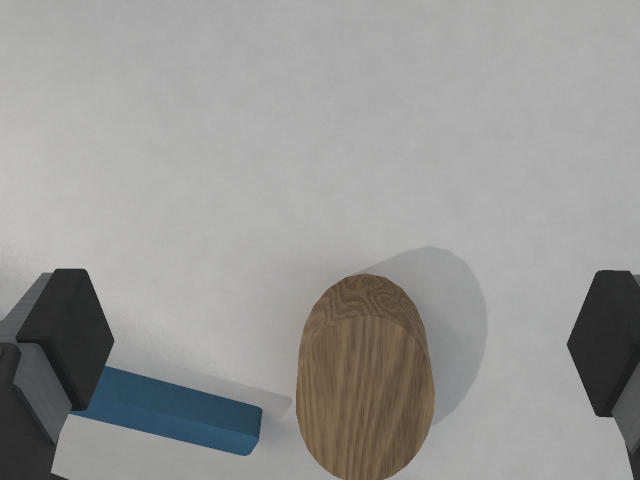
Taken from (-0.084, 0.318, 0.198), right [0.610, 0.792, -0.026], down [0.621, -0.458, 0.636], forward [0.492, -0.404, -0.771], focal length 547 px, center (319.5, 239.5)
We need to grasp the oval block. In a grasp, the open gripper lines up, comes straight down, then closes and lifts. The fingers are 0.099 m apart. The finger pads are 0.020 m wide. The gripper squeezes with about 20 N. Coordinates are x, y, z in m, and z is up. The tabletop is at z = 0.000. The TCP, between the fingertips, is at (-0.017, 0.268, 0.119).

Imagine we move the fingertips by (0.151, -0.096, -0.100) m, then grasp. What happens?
It's held firmly, and lifts cleanly.

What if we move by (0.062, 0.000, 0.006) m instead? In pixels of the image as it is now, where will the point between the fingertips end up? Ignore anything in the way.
(483, 462)

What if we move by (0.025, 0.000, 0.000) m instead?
(403, 369)

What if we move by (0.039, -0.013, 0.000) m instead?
(386, 415)

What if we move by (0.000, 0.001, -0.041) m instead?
(340, 193)
